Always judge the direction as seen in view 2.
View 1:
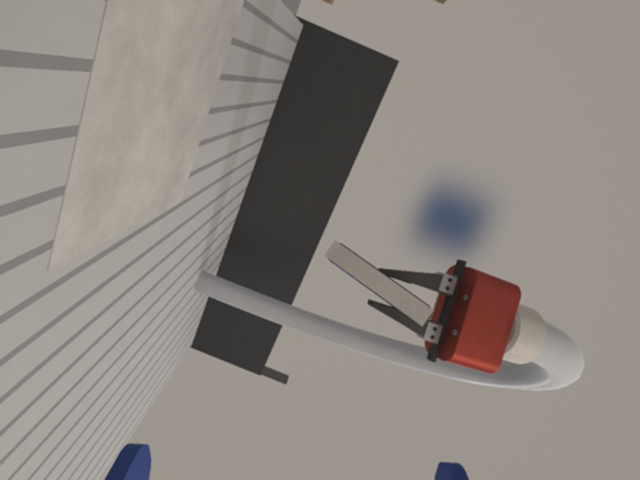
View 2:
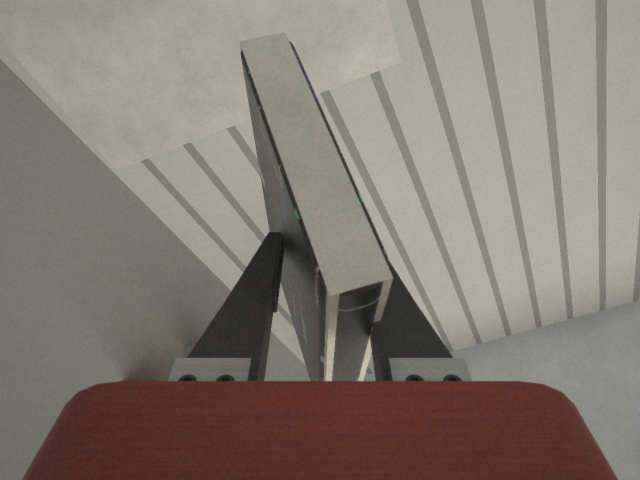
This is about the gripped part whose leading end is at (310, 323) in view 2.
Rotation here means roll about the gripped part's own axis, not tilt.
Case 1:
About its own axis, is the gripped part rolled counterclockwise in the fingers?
yes
